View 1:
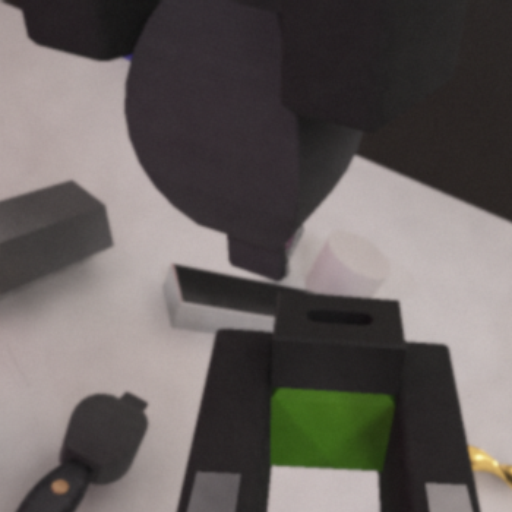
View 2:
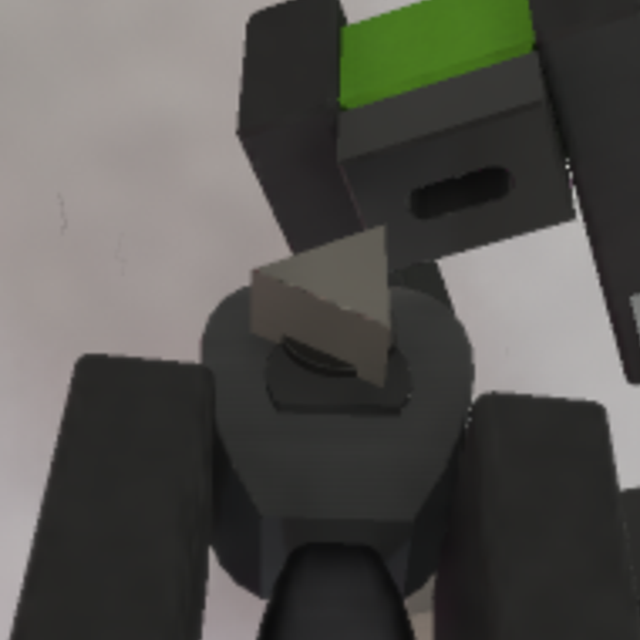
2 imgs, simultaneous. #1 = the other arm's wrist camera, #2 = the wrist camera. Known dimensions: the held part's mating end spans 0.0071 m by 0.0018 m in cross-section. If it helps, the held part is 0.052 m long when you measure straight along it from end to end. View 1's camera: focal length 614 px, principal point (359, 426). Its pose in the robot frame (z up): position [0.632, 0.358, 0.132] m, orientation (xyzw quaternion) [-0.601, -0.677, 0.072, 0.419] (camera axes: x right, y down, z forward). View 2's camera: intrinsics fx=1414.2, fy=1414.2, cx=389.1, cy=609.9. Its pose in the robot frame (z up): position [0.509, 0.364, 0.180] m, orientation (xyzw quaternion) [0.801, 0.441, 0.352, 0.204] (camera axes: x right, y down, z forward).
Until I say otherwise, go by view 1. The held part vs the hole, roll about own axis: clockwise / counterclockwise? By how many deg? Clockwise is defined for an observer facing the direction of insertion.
clockwise, 23°

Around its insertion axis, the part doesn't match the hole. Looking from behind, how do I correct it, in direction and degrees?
Counter-clockwise by 23°

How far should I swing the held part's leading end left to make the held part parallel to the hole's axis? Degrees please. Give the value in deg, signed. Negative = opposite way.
0

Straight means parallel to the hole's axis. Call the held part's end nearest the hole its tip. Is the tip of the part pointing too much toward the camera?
No

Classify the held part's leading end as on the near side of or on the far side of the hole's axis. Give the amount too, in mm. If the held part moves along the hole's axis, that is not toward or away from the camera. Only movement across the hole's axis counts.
0 mm
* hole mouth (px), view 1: (339, 316)
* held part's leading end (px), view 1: (256, 269)
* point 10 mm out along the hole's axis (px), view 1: (347, 241)
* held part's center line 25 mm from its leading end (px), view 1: (251, 24)
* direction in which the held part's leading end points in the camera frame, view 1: [-0.11, 0.64, 0.76]
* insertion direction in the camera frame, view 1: [-0.11, 0.72, 0.69]
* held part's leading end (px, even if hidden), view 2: (329, 268)
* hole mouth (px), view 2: (459, 194)
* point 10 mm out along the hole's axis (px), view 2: (464, 270)
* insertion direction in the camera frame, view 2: [0.00, -0.74, 0.67]
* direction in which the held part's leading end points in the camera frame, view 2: [-0.04, -0.81, 0.59]
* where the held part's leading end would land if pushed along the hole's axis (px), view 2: (331, 228)
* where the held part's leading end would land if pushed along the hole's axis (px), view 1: (257, 309)

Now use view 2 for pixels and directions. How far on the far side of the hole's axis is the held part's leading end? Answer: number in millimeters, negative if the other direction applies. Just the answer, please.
3

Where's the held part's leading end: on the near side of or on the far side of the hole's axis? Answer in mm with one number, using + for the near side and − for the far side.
-3
